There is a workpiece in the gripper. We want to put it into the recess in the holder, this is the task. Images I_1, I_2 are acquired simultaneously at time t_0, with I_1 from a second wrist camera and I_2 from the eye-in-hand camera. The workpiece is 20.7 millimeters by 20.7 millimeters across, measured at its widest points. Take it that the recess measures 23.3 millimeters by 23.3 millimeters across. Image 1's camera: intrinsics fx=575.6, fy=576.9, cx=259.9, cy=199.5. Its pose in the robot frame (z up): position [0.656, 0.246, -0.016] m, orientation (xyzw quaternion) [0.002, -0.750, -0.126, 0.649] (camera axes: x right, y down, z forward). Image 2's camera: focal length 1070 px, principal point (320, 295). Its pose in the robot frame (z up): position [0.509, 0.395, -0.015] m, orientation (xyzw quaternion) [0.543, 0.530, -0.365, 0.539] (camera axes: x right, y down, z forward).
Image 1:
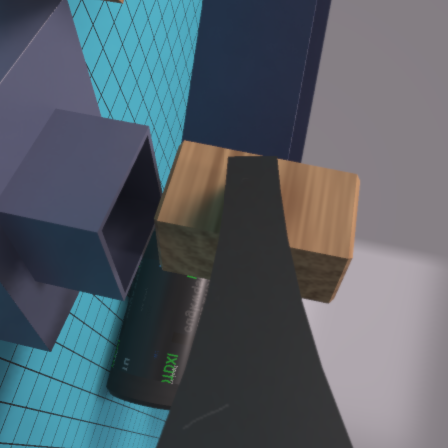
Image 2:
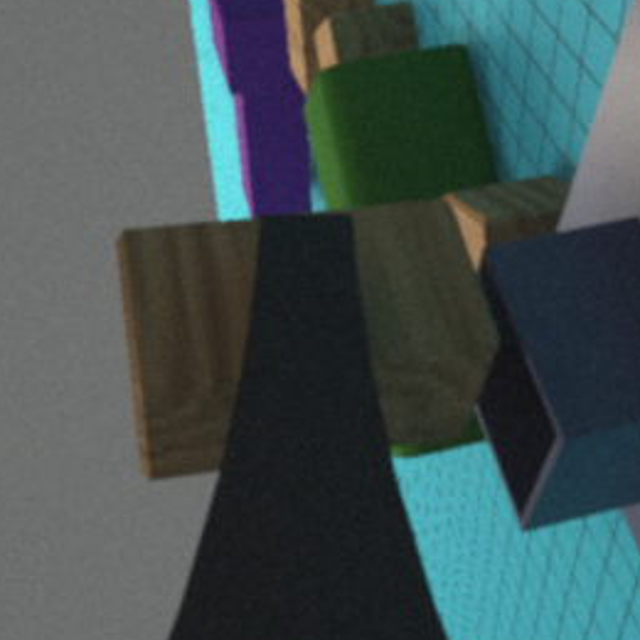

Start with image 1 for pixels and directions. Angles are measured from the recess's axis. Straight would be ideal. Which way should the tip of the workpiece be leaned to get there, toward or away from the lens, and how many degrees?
Away from the lens, 6°

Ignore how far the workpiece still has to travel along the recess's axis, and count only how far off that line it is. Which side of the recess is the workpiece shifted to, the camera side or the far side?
The far side, 9.3 mm.

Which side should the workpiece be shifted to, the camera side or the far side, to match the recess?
The camera side, 9.3 mm.

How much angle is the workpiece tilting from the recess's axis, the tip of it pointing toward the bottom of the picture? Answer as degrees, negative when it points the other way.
0
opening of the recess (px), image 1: (135, 215)
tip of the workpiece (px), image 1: (168, 205)
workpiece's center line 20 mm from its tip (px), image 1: (259, 223)
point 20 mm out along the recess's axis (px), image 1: (231, 235)
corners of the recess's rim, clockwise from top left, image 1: (147, 134), (162, 204), (124, 293), (101, 230)
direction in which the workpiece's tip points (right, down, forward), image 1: [-0.98, -0.19, 0.03]
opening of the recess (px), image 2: (502, 394)
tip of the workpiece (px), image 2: (460, 319)
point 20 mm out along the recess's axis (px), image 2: (343, 430)
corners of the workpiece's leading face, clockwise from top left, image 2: (454, 209), (500, 340), (466, 426), (427, 302)
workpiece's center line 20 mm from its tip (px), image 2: (296, 339)
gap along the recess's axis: 0.0035 m
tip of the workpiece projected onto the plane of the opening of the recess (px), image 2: (488, 313)
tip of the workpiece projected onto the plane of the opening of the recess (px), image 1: (153, 202)

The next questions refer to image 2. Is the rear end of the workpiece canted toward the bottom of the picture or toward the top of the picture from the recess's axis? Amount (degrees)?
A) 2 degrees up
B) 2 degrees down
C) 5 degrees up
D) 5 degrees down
C

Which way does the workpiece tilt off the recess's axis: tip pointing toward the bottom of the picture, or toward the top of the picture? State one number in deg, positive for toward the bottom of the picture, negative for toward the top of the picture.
5
